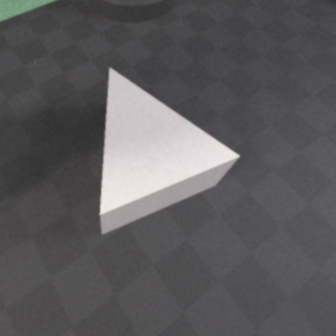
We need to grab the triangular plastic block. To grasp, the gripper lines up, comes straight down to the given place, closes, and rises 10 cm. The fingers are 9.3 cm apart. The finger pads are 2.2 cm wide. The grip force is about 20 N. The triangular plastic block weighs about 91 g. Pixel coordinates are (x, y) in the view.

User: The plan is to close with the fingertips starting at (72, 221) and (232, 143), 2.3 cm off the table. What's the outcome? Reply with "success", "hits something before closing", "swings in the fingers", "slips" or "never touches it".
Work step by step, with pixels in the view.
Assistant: Way in: clear.
The fingers overlap it by 1.6 cm from their tips.
Width at the pads: 6.9 cm
Once gripped, the pads press on it head-on.
Weight: about 91 g
Center of mass: (144, 155), 1.9 cm horizontally from the middle of where it's gripped
The pads can hold that.
Answer: success
